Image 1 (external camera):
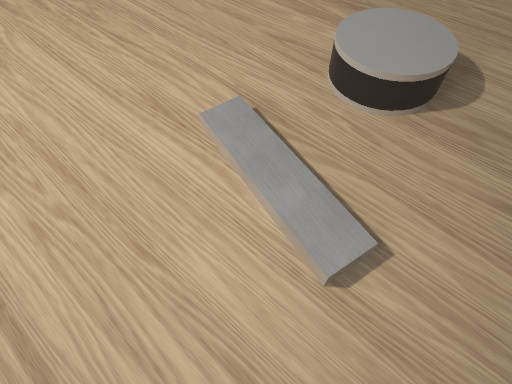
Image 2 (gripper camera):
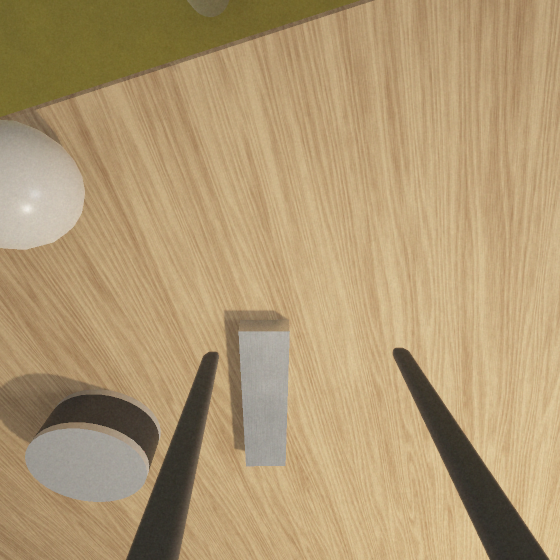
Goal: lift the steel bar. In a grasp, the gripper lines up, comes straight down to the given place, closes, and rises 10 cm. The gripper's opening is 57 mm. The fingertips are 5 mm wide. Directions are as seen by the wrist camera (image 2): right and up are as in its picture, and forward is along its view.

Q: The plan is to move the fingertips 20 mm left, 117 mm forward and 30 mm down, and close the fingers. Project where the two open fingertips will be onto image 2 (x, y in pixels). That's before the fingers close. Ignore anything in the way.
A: [220, 360] and [305, 359]

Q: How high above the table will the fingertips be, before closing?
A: 16 mm

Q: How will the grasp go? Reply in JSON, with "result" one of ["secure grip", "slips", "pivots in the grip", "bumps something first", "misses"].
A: {"result": "misses"}

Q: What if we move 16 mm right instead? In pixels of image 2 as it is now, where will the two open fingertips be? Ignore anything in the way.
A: [268, 355] and [441, 351]

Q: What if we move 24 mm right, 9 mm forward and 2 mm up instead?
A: [292, 345] and [452, 341]
